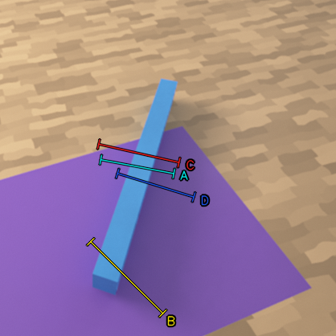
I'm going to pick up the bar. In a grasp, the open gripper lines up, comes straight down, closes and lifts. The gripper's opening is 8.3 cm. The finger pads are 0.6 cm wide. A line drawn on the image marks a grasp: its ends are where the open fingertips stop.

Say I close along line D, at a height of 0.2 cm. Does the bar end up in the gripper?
Yes.
